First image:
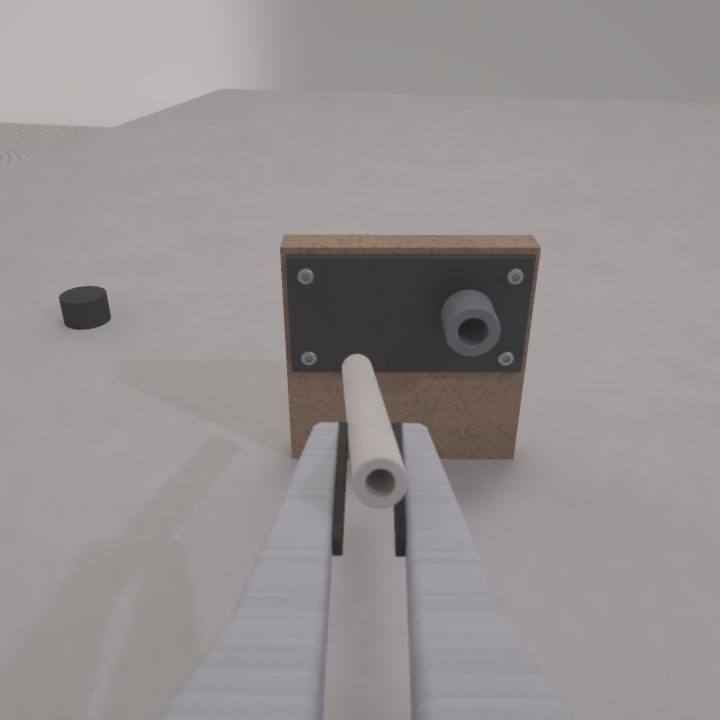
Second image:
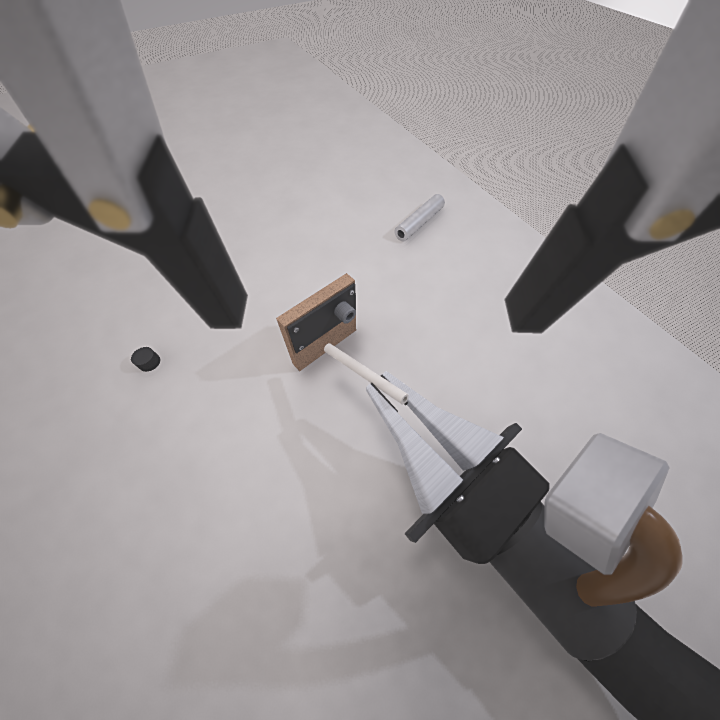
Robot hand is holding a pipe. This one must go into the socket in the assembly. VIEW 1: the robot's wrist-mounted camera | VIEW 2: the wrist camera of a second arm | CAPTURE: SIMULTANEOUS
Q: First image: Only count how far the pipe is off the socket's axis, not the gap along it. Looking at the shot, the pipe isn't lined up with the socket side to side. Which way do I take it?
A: Right
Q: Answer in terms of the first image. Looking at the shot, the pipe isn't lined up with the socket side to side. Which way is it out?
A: Left
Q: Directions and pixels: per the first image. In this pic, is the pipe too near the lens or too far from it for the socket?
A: Too far
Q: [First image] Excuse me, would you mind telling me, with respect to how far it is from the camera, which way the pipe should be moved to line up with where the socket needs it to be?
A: Nearer the camera
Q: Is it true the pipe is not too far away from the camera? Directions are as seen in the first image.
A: No
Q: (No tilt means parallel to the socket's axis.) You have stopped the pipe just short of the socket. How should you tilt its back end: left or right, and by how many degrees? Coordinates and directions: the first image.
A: Left, 6°
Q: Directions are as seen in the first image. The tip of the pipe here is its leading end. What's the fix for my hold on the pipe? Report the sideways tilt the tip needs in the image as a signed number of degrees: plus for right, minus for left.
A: 6°
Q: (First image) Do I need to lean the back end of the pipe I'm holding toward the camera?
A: No.
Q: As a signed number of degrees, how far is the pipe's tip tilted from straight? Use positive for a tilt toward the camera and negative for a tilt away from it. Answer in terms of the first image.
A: -17°
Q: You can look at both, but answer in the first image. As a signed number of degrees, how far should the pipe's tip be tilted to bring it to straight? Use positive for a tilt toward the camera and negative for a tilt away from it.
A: +17°
